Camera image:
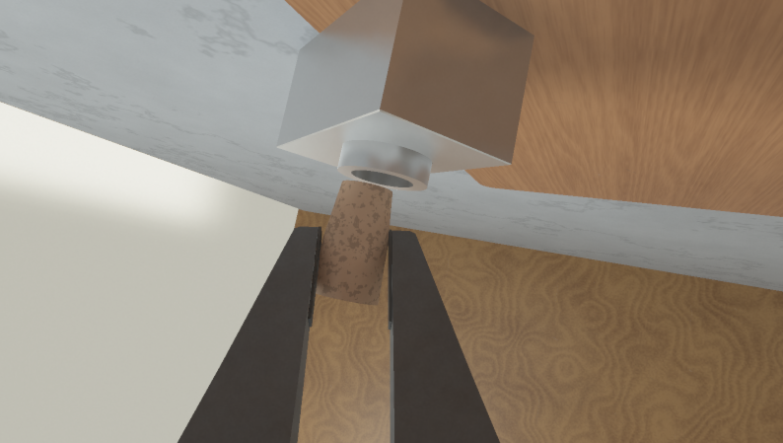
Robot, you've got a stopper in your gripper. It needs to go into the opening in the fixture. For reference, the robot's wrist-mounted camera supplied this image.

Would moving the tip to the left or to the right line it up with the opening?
right

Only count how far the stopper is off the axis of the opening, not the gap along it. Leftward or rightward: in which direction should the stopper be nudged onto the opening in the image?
Rightward

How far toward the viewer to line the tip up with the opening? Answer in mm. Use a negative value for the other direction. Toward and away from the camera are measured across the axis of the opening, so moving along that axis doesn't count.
-3

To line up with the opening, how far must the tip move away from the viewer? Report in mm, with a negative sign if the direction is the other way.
3
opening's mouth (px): [382, 179]
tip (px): [367, 187]
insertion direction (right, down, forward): [0.20, -0.97, 0.11]
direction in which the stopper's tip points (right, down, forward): [0.20, -0.97, 0.11]
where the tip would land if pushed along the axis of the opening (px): [370, 174]
